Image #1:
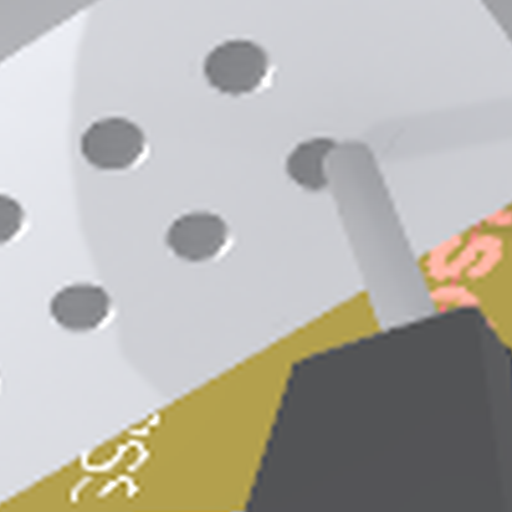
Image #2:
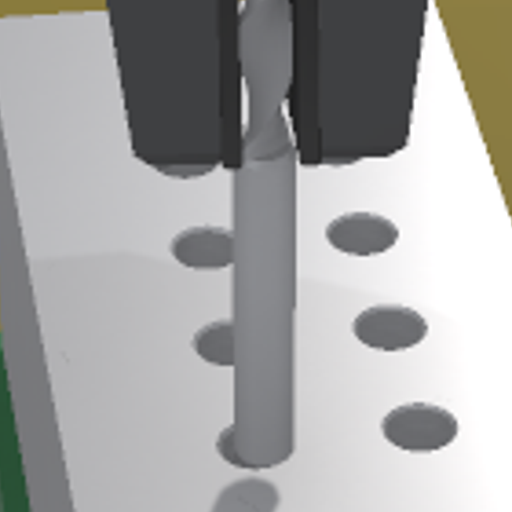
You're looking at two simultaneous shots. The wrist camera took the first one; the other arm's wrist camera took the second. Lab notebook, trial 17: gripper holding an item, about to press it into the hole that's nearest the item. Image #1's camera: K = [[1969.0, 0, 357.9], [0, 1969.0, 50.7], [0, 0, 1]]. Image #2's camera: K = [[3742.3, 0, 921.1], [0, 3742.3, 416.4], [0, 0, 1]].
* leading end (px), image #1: x=347, y=159
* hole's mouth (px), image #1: x=319, y=166
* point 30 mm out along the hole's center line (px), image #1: x=386, y=458
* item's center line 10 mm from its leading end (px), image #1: x=378, y=241
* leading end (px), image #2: x=264, y=449
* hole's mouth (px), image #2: x=255, y=444
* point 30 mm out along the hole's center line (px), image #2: x=252, y=57
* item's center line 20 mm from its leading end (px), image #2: x=263, y=211
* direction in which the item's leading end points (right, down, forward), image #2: [-0.12, 0.72, 0.68]
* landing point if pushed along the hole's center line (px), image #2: x=264, y=466
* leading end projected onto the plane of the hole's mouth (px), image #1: x=344, y=148
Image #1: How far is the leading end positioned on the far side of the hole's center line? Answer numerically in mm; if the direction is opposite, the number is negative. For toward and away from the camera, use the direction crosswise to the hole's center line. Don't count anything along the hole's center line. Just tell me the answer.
-1.0
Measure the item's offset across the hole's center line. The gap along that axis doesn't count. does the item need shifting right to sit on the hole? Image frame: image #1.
no
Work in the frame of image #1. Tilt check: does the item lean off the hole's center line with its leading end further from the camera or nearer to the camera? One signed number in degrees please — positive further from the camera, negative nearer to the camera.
1
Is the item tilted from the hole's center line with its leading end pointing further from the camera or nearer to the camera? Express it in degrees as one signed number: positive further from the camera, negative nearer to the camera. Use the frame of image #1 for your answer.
1
